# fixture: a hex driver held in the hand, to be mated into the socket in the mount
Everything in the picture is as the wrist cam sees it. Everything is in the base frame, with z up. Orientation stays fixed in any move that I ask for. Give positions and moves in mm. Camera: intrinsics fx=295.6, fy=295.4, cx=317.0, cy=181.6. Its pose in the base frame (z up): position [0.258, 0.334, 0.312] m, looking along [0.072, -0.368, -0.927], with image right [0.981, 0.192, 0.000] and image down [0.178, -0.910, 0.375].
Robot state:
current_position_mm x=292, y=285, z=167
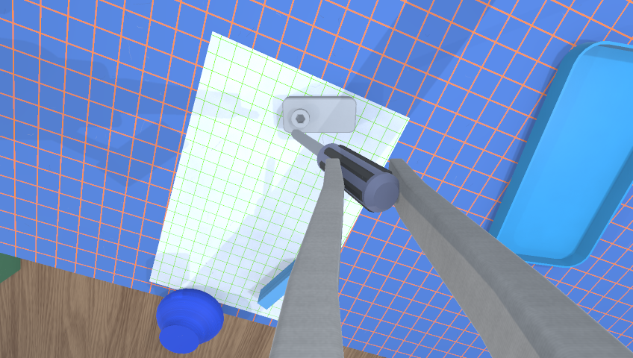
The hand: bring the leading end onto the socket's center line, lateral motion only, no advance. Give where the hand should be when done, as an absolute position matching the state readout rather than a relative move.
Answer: x=293, y=290, z=167

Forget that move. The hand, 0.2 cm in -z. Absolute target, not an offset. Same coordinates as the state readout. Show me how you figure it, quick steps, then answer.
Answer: Now at x=292, y=285, z=167
Move by x=0, y=0, z=-2
x: 292 + 0 = 292
y: 285 + 0 = 285
z: 167 - 2 = 165
Answer: x=292, y=285, z=165
